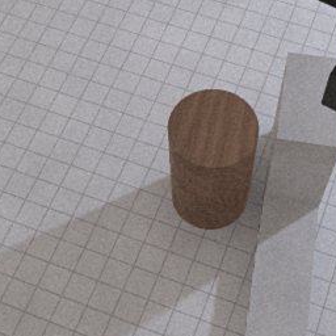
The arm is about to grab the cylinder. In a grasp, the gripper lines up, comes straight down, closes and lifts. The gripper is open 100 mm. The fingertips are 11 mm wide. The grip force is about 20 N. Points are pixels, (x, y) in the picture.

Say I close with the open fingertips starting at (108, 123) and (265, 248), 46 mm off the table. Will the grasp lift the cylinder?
No.
